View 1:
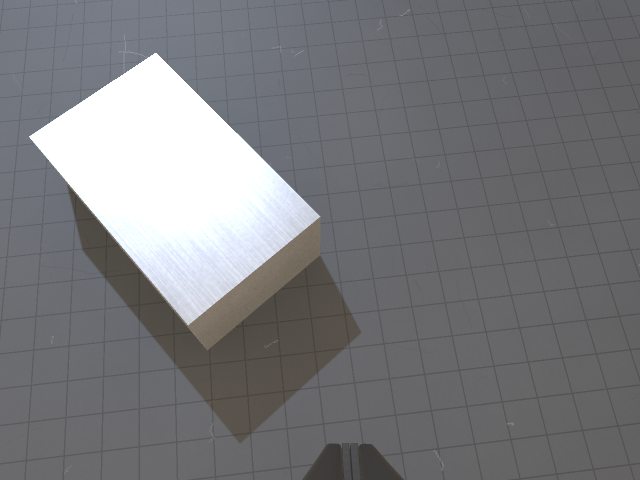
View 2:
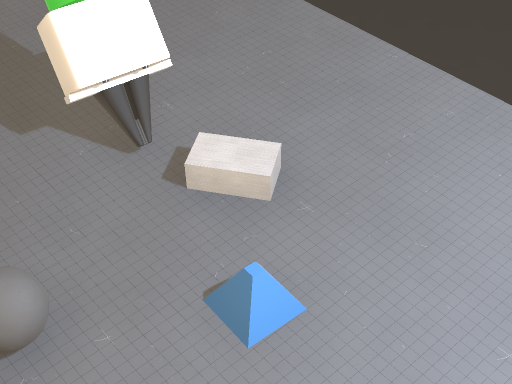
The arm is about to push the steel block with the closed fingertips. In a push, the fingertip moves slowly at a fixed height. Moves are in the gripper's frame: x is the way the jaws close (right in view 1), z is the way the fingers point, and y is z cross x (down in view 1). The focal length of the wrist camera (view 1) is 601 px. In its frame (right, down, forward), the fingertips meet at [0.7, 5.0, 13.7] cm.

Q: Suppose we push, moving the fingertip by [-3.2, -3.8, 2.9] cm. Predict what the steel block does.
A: It slides along with almost no turn.
